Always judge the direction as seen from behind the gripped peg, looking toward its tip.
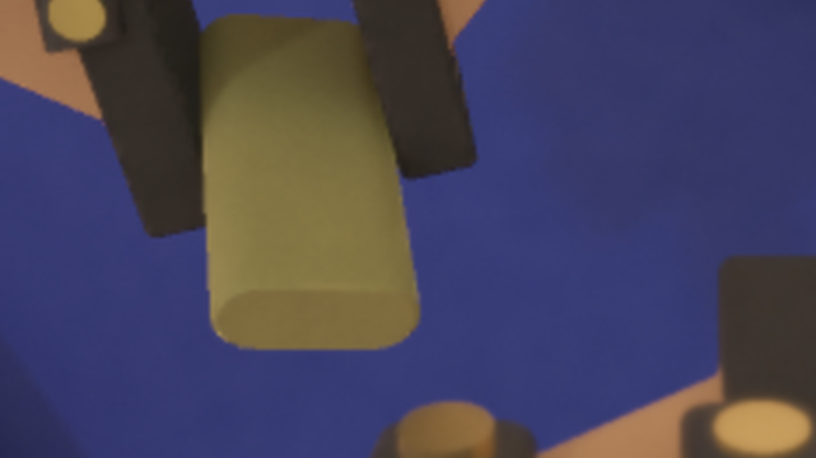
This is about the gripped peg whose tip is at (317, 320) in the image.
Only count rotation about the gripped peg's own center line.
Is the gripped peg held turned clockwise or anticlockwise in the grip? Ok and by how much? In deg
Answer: 19.7° anticlockwise

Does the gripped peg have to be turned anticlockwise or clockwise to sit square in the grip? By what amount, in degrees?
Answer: 19.7° clockwise
